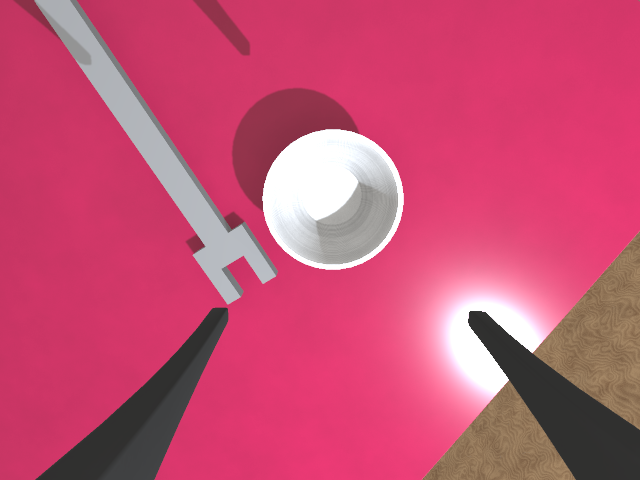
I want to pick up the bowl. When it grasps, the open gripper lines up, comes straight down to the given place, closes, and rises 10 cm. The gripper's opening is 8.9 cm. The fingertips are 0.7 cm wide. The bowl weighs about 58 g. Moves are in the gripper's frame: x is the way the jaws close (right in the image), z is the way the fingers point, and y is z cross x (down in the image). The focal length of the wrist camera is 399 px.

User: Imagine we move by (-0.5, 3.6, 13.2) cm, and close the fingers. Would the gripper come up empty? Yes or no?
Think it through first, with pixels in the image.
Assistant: Open fingertips: (266, 284) and (391, 285)
Their height above the table: 2.7 cm
Way in: clear.
Between the pads: nothing. They close 1.2 cm to the side of it.
Answer: Yes

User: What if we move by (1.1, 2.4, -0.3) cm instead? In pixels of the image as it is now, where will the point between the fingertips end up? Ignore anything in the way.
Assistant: (376, 378)

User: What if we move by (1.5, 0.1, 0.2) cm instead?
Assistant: (387, 316)

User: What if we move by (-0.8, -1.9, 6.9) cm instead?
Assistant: (326, 227)

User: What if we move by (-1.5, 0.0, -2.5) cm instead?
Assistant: (305, 348)
